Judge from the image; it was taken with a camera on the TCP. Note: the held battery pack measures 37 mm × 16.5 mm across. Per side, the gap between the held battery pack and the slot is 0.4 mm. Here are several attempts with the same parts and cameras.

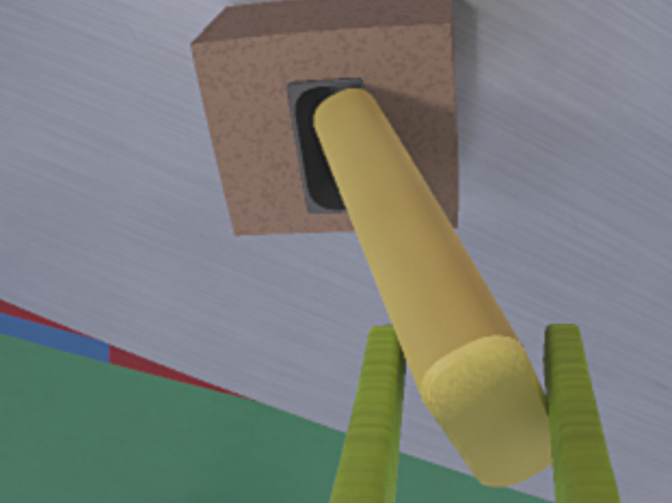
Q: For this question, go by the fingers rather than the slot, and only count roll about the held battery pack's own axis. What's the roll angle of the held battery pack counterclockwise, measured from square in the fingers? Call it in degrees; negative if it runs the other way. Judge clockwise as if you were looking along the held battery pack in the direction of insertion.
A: +19.8
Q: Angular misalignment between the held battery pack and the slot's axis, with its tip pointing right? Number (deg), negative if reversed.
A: -17.5
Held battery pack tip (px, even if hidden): [365, 150]
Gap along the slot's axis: 4 mm

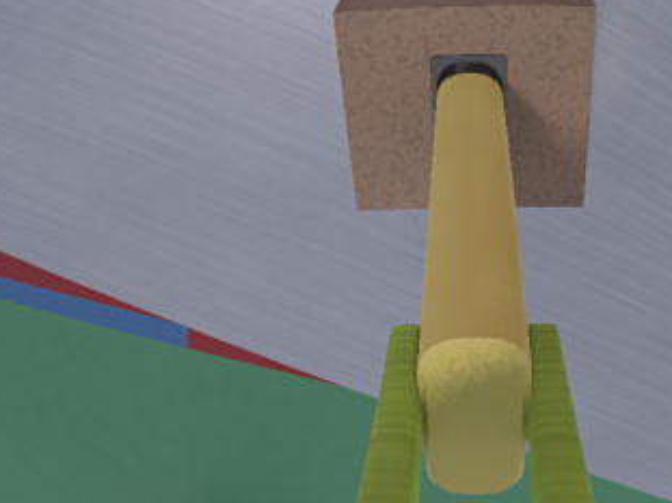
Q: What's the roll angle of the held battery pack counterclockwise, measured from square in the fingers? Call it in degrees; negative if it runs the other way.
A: 0.0
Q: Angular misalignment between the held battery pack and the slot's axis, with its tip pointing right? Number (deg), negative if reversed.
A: 0.0
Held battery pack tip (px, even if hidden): [470, 137]
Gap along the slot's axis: 7 mm

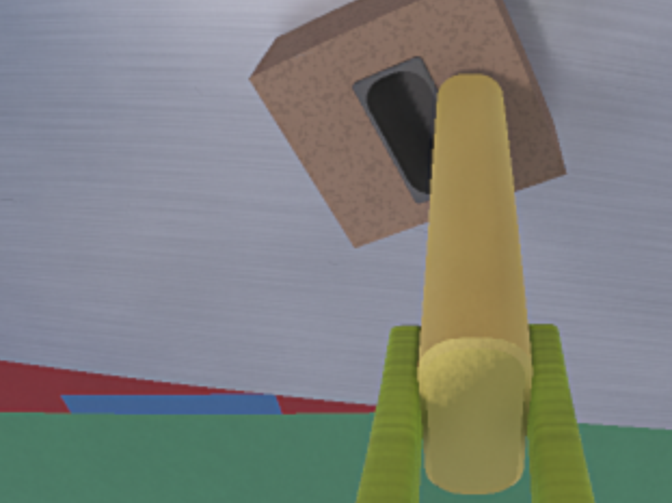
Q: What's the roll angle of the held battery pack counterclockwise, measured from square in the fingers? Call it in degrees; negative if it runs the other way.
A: -0.5
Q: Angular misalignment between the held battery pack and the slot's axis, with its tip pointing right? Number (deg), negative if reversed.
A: 0.0
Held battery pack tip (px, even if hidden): [470, 137]
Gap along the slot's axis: 3 mm
